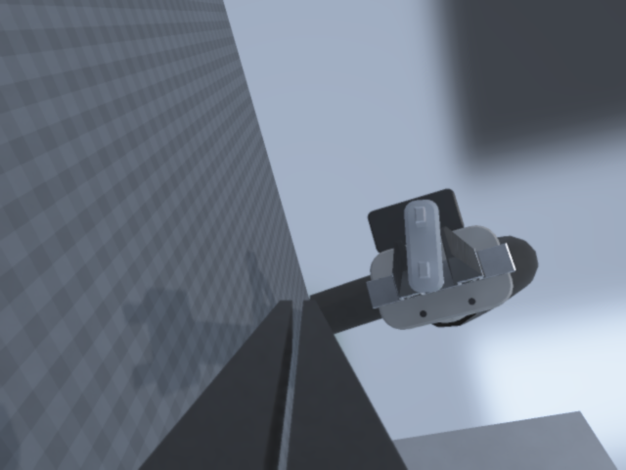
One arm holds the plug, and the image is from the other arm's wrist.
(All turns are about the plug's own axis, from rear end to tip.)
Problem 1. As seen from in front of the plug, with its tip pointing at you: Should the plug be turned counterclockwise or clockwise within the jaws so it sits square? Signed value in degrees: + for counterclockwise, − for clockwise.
12.8

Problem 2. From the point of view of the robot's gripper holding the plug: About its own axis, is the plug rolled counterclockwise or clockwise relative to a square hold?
Counterclockwise
